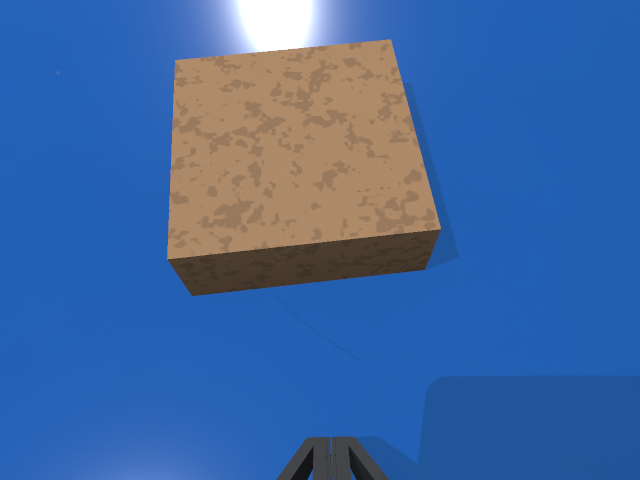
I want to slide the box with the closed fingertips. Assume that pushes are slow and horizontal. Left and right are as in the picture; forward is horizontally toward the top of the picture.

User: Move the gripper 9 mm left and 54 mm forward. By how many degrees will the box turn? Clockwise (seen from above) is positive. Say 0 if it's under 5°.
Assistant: 0
